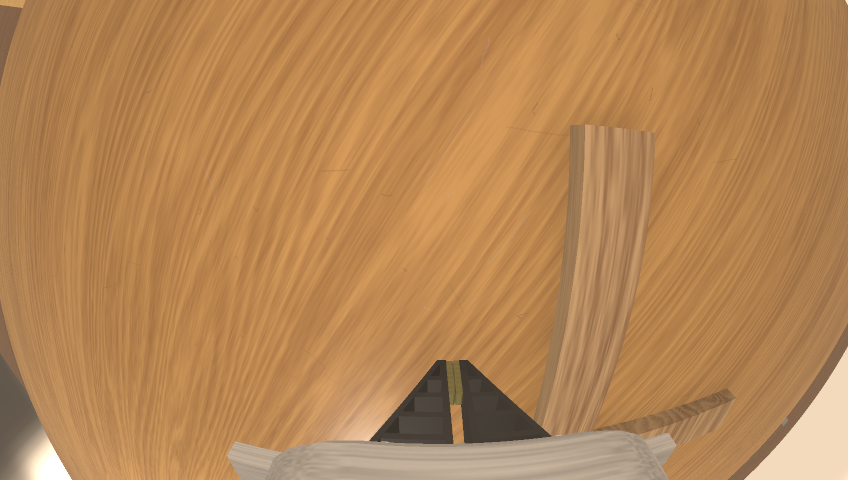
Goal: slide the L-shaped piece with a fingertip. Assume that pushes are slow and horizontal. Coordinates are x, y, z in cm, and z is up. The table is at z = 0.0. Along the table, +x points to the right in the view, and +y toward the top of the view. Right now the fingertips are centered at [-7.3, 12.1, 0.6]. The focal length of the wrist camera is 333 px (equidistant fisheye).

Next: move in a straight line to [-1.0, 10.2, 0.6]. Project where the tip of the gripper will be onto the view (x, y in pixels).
[598, 389]

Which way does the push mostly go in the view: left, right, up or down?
right

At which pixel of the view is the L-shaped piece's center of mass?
[624, 395]

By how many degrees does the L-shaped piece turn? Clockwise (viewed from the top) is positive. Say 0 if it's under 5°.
0
